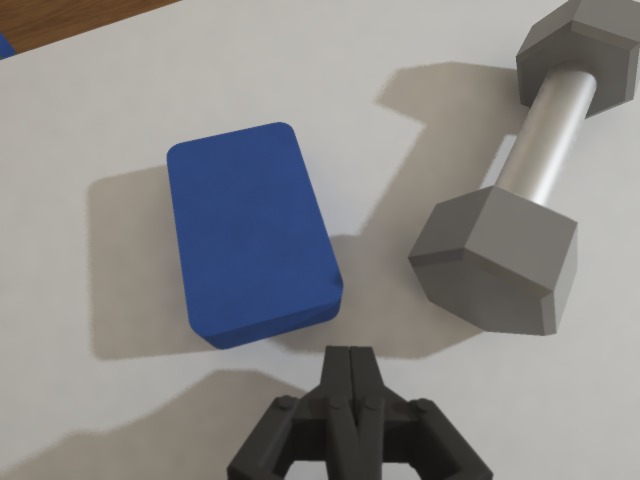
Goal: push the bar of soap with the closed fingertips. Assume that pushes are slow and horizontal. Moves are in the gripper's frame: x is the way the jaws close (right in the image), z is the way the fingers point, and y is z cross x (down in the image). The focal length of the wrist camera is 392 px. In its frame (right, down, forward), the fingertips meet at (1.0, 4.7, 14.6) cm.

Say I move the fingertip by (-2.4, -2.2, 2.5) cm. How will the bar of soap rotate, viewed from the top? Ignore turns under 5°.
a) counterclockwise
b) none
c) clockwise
b
